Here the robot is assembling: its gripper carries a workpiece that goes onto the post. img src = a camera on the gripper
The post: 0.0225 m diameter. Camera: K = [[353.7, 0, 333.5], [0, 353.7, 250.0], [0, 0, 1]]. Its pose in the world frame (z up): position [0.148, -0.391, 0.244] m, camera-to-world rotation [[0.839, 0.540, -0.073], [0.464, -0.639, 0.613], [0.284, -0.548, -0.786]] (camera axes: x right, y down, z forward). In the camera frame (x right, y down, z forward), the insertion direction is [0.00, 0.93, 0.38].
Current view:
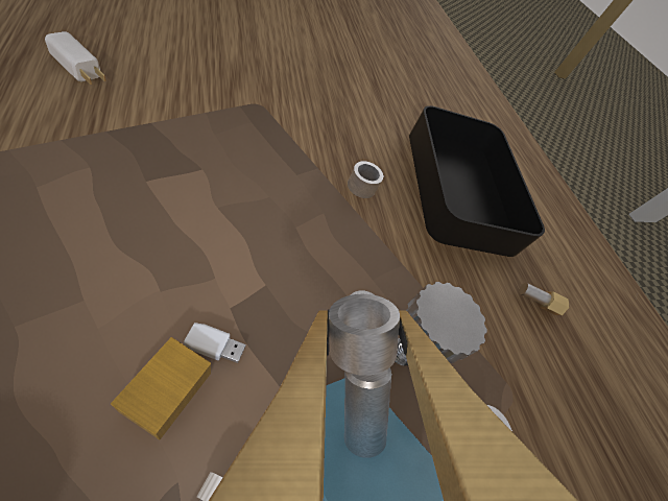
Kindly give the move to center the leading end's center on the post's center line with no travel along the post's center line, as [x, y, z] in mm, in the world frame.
[2.0, 3.3, -0.3]
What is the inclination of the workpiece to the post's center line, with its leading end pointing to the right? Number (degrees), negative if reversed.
+1
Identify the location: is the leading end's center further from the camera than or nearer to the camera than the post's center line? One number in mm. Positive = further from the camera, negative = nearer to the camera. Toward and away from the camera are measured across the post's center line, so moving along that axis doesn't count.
-2.6
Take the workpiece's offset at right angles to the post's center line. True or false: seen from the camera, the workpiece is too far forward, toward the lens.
True
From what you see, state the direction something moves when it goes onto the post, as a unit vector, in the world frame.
[0.47, -0.36, -0.81]
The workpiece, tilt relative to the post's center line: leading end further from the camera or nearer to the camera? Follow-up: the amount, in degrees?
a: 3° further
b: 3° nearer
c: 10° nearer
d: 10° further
a
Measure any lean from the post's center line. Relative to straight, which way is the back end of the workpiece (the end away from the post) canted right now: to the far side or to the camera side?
Camera side
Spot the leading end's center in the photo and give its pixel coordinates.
(363, 351)
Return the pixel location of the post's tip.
(368, 368)
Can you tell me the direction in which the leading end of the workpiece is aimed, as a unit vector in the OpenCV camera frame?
[0.02, 0.90, 0.43]
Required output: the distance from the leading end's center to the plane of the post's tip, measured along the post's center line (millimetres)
11.9
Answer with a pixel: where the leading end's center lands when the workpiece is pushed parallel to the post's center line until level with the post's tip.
(362, 371)
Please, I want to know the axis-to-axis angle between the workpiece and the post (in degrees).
3
